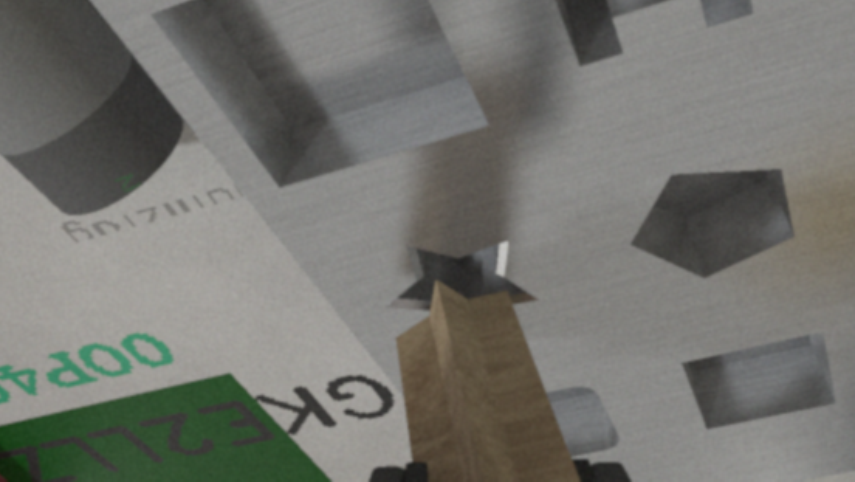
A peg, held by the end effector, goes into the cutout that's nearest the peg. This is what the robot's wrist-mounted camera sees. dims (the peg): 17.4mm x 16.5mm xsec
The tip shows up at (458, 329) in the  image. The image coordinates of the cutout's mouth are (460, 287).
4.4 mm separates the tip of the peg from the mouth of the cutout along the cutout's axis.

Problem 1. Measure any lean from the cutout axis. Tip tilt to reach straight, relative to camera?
19° toward the camera.

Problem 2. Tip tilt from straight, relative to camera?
19° away from the camera.

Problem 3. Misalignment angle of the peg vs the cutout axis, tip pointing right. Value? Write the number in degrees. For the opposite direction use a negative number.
-9

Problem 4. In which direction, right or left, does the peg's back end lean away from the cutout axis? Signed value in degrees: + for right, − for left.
+9

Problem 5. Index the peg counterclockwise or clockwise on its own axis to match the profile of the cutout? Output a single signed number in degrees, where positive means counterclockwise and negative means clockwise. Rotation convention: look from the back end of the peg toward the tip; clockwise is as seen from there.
+20

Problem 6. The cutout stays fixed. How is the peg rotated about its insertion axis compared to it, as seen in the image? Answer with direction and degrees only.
clockwise 20 degrees

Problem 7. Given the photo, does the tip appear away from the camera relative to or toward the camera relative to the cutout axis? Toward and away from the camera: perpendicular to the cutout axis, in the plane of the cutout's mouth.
Away
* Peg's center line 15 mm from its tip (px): (476, 400)
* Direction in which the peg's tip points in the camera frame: [-0.16, -0.29, 0.94]
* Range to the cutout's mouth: 12.1 cm
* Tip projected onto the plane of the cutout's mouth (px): (457, 303)
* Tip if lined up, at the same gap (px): (461, 313)
